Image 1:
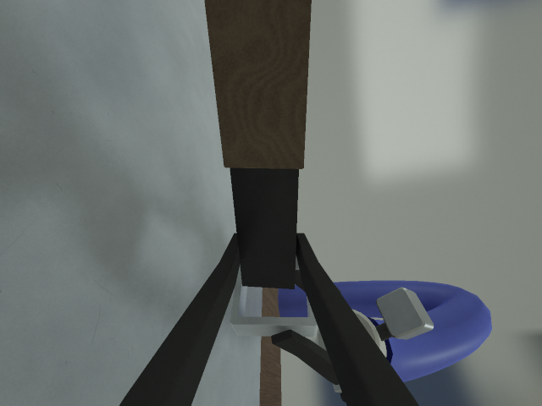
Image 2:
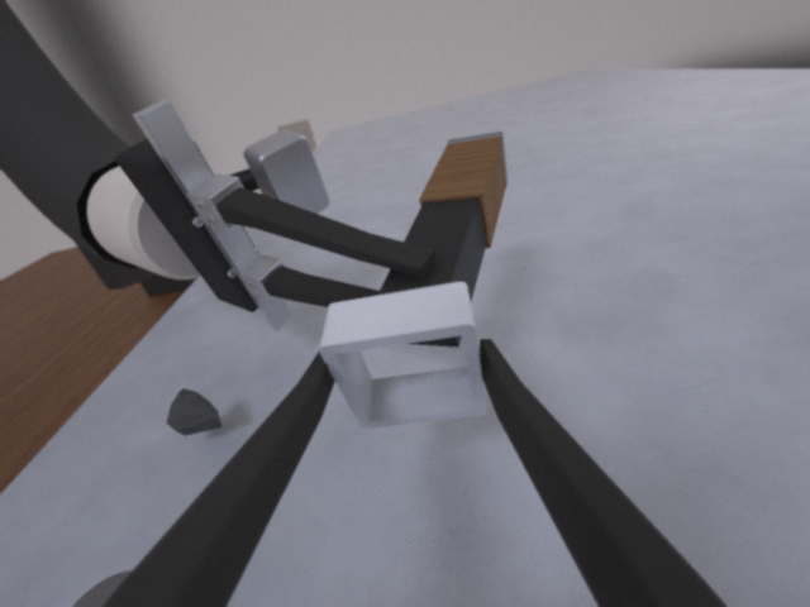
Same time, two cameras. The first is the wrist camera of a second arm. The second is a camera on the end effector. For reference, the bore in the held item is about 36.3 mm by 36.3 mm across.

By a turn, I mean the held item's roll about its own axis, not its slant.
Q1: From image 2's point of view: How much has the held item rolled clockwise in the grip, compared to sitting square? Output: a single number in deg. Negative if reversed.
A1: -11.5
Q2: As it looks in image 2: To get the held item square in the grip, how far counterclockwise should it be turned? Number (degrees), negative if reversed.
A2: -11.5
